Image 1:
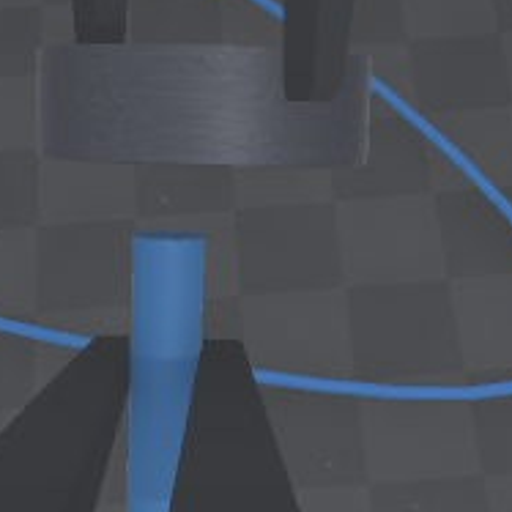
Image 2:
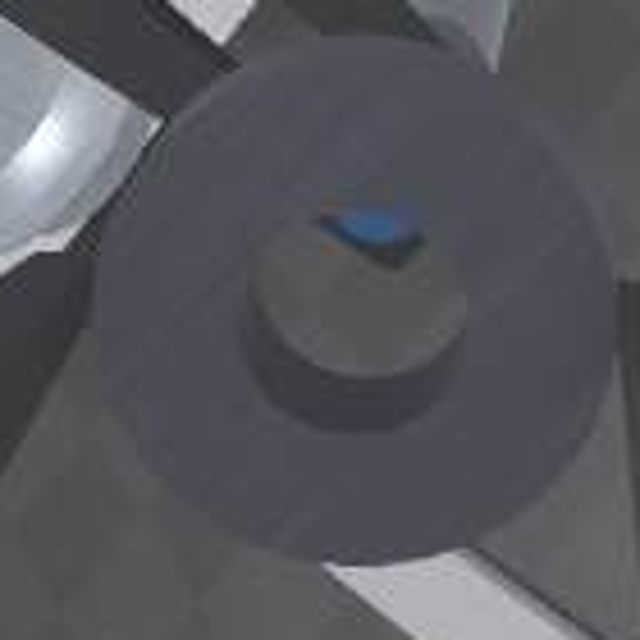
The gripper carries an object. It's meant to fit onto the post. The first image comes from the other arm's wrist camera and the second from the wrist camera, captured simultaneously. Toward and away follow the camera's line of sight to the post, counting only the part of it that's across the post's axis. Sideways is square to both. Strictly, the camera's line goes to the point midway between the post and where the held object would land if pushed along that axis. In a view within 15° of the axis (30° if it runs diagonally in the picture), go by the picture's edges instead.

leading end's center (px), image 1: (202, 159)
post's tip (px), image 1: (168, 235)
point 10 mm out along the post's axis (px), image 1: (170, 164)
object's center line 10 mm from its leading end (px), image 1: (203, 88)
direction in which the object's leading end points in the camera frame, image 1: [-0.03, 0.99, 0.16]
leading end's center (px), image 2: (365, 275)
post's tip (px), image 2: (379, 193)
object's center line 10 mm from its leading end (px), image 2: (357, 308)
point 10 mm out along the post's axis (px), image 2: (368, 220)
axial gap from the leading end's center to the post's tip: 10.6 mm
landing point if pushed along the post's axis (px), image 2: (377, 244)
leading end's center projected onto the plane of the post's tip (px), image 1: (199, 233)

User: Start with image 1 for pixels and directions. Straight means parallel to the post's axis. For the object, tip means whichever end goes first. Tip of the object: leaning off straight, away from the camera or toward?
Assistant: Toward

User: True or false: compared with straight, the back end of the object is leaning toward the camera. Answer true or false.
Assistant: false

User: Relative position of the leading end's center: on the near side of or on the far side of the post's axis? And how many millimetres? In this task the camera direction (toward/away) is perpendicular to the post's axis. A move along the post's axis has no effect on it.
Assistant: far side, 2.9 mm

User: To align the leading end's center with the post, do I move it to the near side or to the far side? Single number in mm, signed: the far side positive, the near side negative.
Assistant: -2.9
